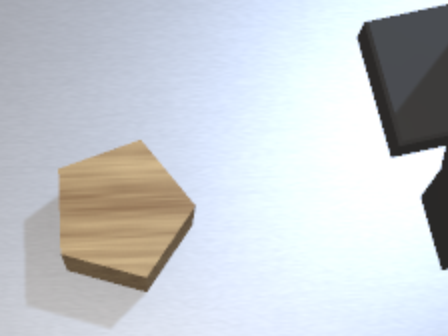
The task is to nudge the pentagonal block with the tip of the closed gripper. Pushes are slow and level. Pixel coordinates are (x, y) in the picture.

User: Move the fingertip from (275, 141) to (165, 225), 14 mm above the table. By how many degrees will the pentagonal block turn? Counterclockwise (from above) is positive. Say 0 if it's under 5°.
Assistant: -27
